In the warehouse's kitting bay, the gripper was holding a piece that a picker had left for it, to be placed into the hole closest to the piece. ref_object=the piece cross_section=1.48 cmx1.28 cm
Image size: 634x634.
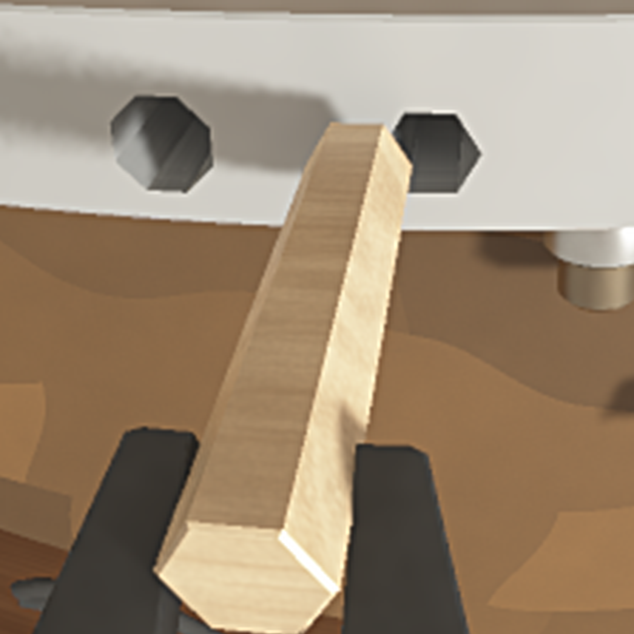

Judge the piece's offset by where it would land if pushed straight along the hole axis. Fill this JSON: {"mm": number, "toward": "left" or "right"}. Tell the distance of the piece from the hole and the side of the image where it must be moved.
{"mm": 9.7, "toward": "right"}
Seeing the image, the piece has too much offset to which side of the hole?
The left
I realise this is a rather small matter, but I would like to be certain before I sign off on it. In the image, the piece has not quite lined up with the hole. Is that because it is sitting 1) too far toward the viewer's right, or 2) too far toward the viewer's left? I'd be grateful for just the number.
2
